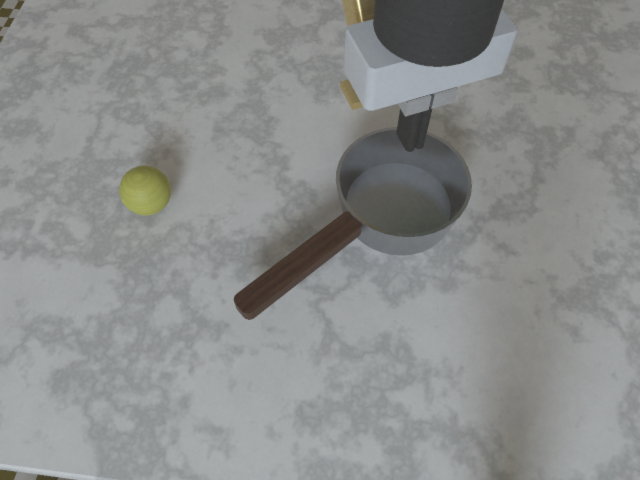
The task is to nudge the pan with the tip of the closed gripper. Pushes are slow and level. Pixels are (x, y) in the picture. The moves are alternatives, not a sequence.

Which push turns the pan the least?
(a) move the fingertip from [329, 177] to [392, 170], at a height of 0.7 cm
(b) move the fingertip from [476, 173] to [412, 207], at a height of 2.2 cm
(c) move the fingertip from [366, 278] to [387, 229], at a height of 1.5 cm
(c)
